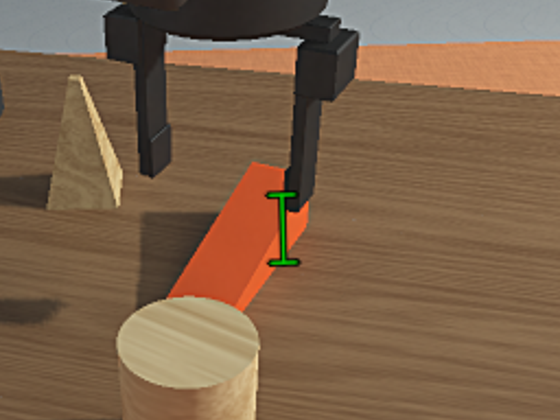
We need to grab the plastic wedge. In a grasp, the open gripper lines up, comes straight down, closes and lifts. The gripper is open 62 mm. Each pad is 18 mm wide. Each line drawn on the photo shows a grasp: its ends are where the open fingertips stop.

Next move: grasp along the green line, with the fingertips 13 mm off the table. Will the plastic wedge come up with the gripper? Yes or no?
No
